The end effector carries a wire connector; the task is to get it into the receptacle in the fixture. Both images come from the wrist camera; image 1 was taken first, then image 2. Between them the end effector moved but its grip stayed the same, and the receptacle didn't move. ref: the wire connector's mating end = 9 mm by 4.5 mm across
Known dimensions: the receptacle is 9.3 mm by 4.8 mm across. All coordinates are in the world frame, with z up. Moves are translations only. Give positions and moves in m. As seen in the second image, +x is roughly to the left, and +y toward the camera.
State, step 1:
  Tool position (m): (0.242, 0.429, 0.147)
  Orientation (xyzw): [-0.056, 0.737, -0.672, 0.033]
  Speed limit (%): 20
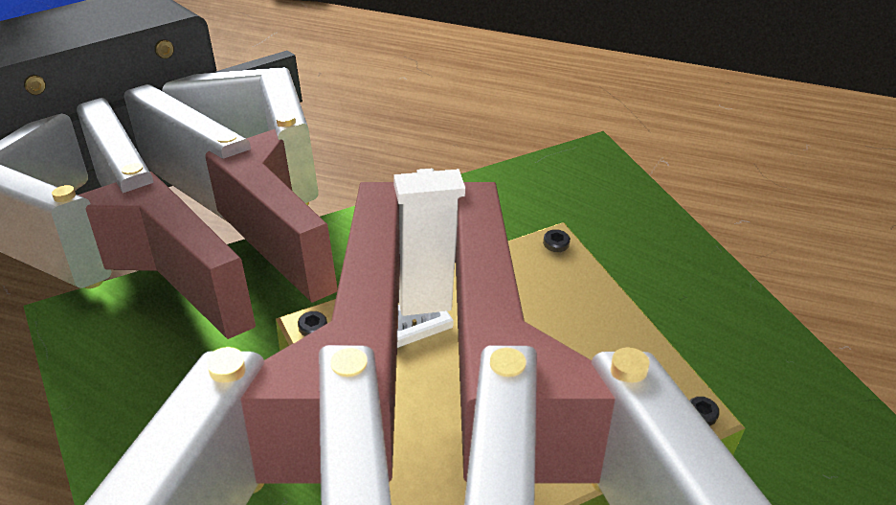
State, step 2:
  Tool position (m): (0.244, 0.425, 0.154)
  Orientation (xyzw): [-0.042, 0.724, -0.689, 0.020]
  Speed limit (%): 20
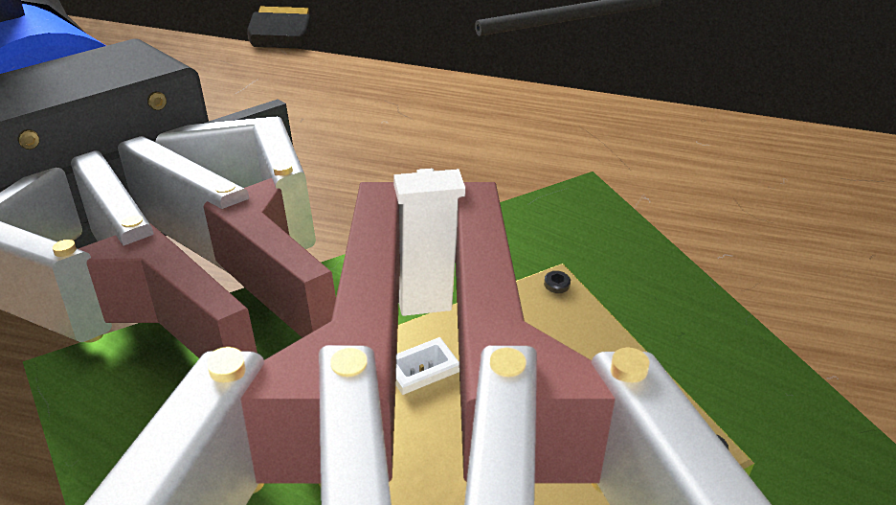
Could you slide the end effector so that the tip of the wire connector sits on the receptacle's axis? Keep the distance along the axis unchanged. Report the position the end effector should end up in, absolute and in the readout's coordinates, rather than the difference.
(0.244, 0.423, 0.154)
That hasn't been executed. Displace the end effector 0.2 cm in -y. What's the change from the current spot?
(0.000, -0.002, 0.000)
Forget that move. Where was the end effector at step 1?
(0.242, 0.429, 0.147)
